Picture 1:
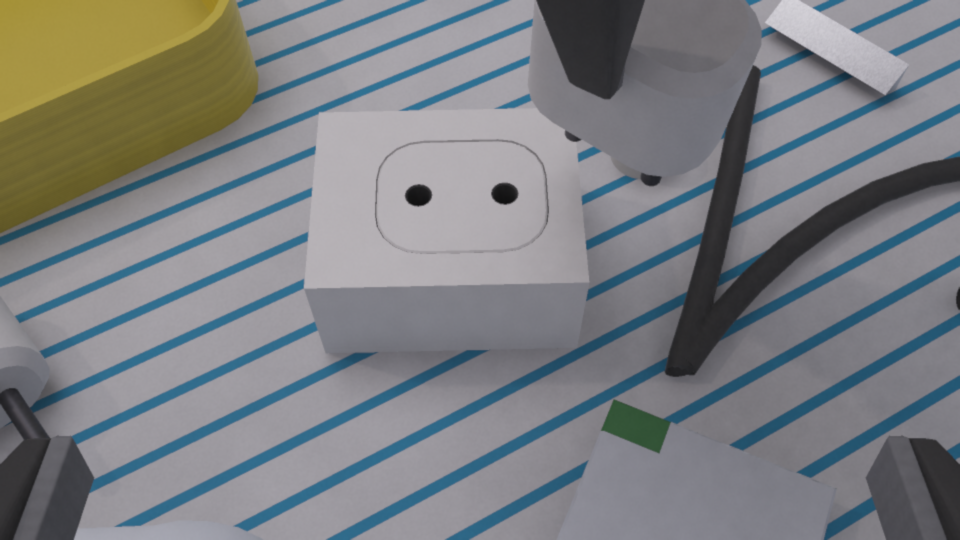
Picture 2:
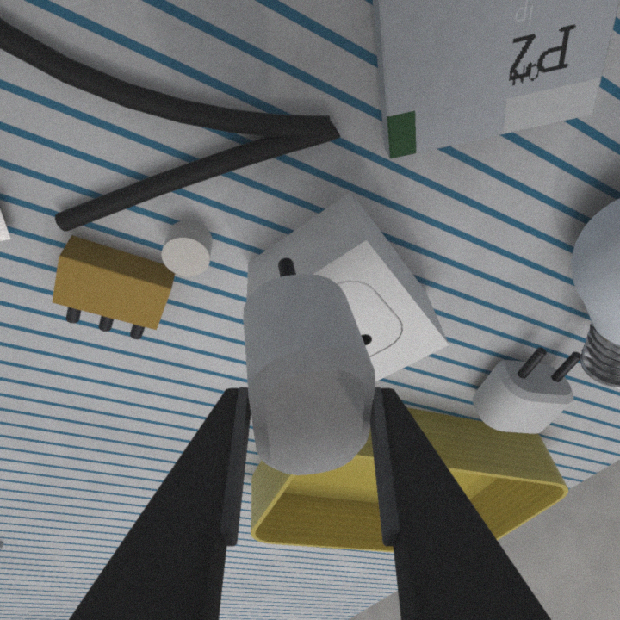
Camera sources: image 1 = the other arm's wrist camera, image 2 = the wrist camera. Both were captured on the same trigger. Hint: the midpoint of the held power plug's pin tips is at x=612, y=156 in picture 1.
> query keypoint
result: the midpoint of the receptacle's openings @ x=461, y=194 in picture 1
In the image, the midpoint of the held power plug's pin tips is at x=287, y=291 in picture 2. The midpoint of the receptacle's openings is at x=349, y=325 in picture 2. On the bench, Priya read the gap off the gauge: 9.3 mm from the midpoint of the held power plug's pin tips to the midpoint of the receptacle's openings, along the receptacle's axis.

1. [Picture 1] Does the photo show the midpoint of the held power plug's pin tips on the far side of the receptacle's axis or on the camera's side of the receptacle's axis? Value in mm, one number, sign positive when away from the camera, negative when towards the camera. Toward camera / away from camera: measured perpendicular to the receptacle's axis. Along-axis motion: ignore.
6.1
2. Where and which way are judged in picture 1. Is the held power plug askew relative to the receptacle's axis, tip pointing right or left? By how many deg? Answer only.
Left, 1°
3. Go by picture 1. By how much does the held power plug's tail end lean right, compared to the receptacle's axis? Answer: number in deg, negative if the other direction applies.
1
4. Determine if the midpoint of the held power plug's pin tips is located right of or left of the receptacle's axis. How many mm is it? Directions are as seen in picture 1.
Right, 31.8 mm
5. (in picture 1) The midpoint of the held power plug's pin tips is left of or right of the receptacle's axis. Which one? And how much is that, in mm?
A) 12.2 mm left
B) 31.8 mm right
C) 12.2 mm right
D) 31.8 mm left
B
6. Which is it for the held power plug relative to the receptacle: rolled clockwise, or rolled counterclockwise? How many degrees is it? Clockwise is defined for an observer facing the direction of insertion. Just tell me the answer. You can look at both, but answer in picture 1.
Clockwise, 36°
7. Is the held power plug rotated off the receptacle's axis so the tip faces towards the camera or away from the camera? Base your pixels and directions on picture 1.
Away
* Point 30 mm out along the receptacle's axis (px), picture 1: x=458, y=103
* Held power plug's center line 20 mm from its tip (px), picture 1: x=625, y=102
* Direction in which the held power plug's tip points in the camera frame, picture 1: [0.00, 0.42, 0.91]
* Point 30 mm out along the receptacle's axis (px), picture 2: x=364, y=396
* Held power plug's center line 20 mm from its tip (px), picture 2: x=296, y=336
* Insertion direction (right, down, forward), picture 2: [-0.08, -0.67, 0.74]
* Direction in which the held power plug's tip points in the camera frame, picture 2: [-0.16, -0.61, 0.78]
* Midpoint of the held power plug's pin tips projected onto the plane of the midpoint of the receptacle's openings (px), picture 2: x=285, y=272
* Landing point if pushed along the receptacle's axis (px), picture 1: x=607, y=182
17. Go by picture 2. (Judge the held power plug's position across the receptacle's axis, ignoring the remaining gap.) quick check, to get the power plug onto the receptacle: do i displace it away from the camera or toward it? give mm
away from the camera, 27.0 mm
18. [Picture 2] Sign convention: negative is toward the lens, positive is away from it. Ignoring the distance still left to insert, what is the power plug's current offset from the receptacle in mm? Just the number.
-27.0
